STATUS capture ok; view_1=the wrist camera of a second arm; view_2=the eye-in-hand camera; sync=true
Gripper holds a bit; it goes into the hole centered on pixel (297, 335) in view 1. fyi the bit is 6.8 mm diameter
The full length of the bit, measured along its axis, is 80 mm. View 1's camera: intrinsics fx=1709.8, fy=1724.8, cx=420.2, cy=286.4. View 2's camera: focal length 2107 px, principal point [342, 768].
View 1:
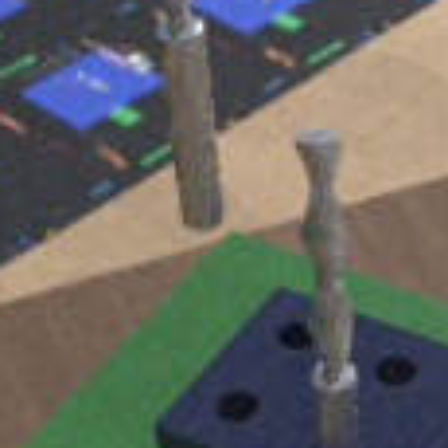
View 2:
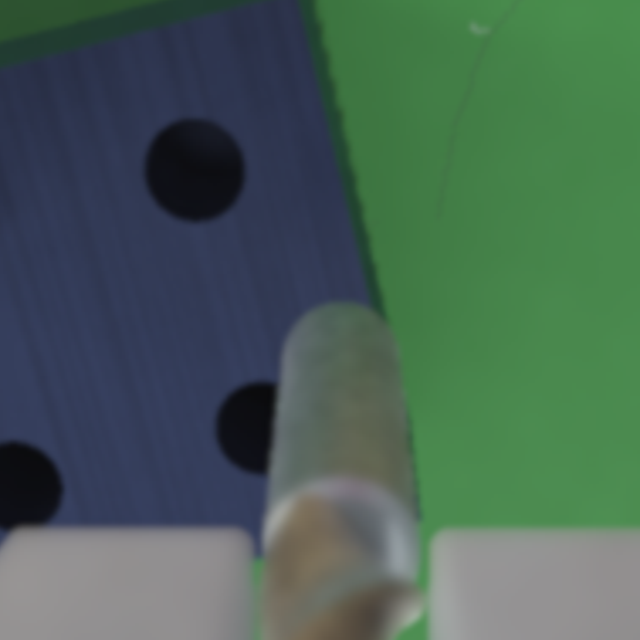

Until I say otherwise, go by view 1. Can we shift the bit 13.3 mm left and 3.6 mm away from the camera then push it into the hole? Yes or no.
No. That move goes the wrong way. Move the bit 13.3 mm right and 3.6 mm away from the camera. Then guide it straight in.
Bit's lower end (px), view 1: [203, 220]
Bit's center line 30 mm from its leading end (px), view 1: [183, 58]
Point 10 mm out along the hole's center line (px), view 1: [293, 290]
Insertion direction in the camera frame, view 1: [0.02, 0.76, 0.65]
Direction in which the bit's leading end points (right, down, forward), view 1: [0.02, 0.76, 0.65]
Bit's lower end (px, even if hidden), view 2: [341, 357]
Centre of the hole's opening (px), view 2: [263, 428]
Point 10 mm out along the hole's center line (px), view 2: [258, 467]
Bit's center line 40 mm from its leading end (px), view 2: [341, 591]
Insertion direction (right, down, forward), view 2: [0.00, -0.42, 0.91]
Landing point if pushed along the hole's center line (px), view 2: [341, 258]
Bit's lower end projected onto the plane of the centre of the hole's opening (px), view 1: [221, 358]
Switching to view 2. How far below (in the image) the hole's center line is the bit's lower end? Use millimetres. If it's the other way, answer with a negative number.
-12.5
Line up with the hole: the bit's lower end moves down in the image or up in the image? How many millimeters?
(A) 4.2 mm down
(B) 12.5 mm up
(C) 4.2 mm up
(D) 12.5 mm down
D
